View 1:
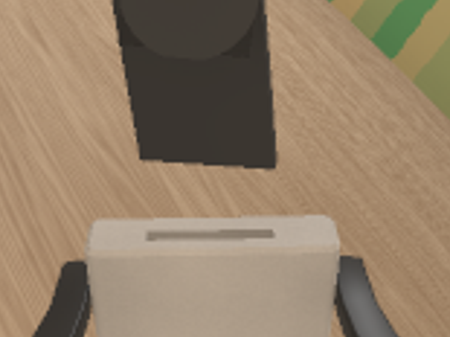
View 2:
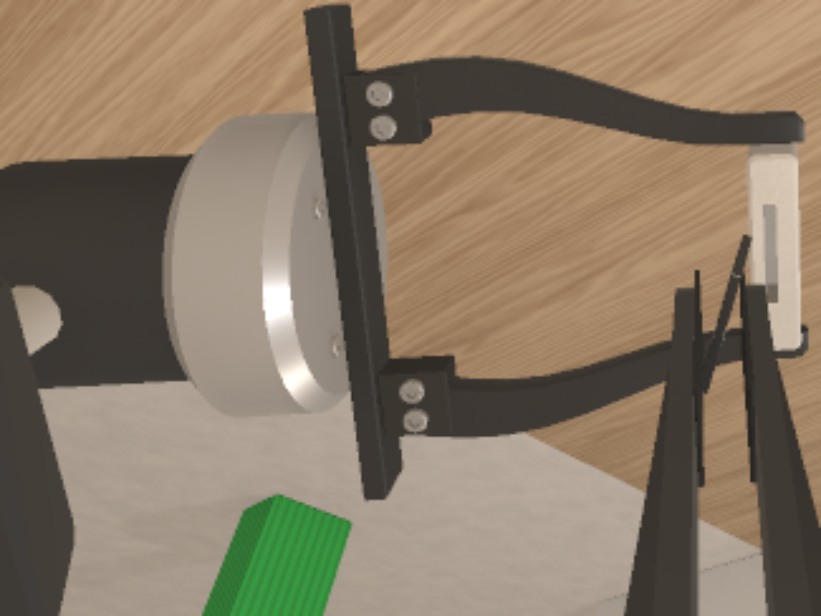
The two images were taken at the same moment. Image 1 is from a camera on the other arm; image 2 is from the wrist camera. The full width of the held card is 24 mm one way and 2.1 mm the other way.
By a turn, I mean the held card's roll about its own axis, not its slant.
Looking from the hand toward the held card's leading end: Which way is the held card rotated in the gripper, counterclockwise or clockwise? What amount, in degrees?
Clockwise, 18 degrees
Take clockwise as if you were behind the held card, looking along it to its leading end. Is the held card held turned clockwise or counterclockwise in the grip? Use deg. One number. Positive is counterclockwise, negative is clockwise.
-18
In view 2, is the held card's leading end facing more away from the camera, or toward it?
Away
